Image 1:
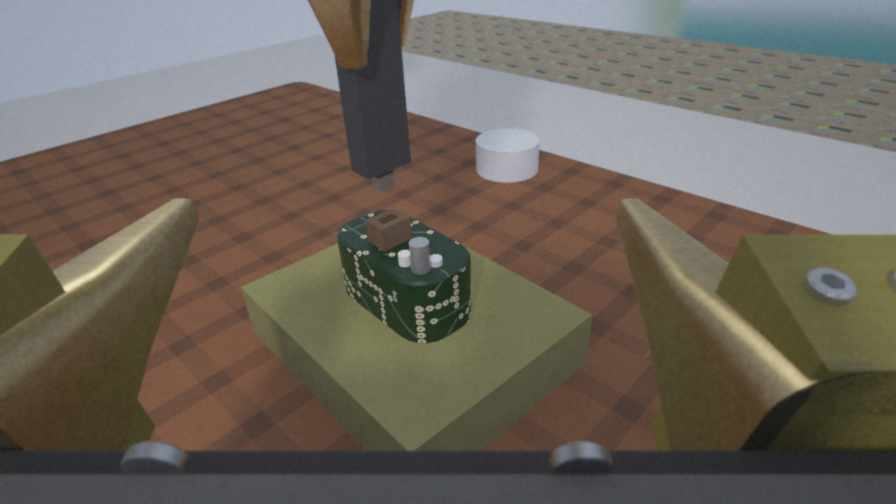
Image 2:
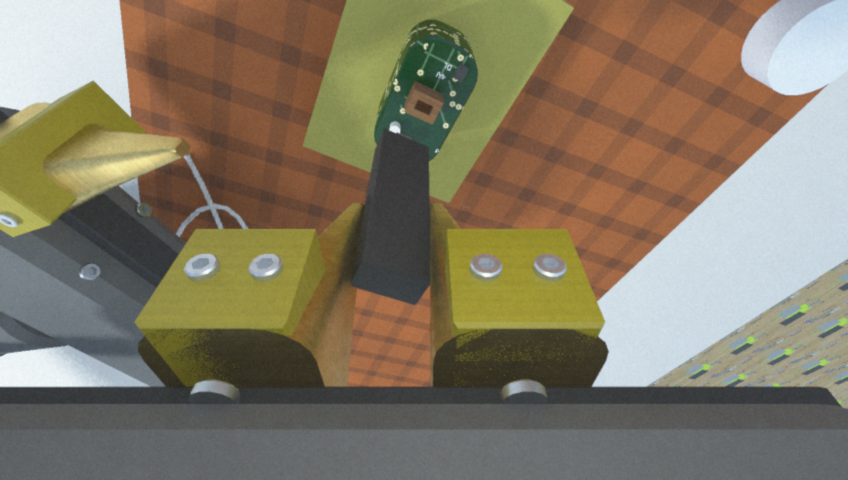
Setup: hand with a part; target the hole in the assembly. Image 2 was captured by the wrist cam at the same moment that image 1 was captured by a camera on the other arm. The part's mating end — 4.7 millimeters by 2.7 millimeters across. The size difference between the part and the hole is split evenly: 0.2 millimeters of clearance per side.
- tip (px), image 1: [384, 187]
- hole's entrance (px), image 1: [387, 218]
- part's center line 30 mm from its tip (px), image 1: [369, 64]
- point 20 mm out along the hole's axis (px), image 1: [380, 149]
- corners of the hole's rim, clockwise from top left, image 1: [376, 220], [391, 213], [398, 217], [383, 224]
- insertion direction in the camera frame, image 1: [0.04, 0.84, 0.54]
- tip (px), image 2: [402, 138]
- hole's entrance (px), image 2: [423, 107]
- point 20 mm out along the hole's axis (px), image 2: [424, 139]
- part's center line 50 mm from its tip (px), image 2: [392, 264]
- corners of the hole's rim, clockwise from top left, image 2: [418, 99], [433, 106], [429, 115], [413, 108]
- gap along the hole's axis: 13 mm
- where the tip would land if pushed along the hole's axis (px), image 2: [404, 118]
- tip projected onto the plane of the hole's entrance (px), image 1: [389, 231]

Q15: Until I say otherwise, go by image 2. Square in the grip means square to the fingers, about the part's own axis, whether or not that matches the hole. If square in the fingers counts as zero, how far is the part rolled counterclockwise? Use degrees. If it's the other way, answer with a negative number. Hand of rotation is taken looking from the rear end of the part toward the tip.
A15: -25

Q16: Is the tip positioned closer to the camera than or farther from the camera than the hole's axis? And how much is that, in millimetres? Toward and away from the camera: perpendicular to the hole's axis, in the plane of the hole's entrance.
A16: farther, 4 mm

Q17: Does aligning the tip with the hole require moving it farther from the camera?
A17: no

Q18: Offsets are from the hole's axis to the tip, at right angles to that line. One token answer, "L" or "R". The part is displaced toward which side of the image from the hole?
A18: L

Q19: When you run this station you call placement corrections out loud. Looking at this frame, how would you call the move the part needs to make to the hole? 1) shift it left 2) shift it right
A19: 2

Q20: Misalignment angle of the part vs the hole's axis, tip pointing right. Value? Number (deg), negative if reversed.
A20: 0

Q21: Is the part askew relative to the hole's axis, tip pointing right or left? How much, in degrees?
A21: 0°

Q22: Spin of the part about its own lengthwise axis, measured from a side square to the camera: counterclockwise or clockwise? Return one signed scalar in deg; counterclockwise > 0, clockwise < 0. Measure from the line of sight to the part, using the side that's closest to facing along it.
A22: -19
